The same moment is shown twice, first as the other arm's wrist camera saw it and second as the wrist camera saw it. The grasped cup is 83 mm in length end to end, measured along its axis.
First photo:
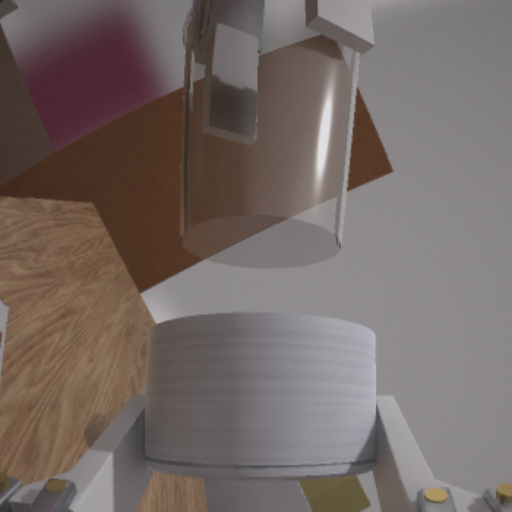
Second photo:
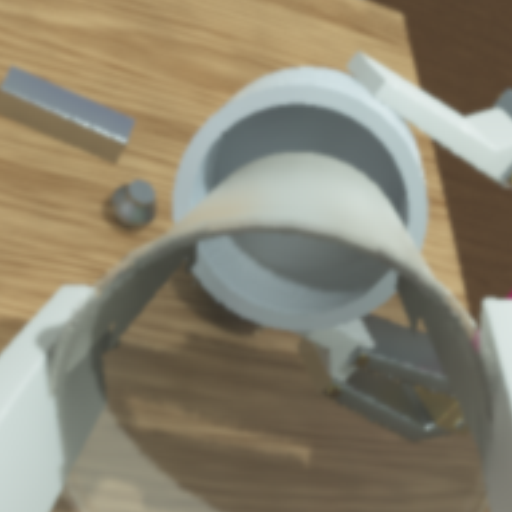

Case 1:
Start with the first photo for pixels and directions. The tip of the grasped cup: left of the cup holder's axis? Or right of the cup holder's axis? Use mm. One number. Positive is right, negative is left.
-0.9

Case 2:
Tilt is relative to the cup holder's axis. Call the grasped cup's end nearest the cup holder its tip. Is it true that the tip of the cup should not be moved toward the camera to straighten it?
No

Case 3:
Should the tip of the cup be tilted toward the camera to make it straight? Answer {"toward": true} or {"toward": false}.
{"toward": true}

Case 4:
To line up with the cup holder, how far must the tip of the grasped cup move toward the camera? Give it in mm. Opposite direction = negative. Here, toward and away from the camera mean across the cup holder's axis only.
-3.2

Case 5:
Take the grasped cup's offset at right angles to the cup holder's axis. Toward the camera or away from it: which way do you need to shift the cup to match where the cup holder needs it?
Away
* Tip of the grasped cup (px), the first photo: (260, 245)
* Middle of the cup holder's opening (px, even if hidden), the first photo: (261, 338)
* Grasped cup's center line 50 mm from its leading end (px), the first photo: (268, 109)
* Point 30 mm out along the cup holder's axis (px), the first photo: (263, 242)
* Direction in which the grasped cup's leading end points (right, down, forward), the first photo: [-0.02, 0.99, -0.12]
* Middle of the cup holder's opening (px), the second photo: (298, 212)
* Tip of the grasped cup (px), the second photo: (298, 256)
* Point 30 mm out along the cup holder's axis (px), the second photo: (287, 248)
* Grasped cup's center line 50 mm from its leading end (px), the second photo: (284, 348)
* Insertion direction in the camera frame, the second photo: [0.01, -0.28, 0.96]
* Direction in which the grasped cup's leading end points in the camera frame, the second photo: [-0.02, -0.29, 0.96]
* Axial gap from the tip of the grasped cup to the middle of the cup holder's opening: 27.5 mm
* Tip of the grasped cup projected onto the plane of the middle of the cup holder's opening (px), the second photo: (307, 221)
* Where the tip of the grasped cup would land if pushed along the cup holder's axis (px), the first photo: (258, 336)

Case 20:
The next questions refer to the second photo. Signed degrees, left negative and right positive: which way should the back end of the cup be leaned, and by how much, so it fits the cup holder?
-2°

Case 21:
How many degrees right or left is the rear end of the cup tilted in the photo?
2° right.
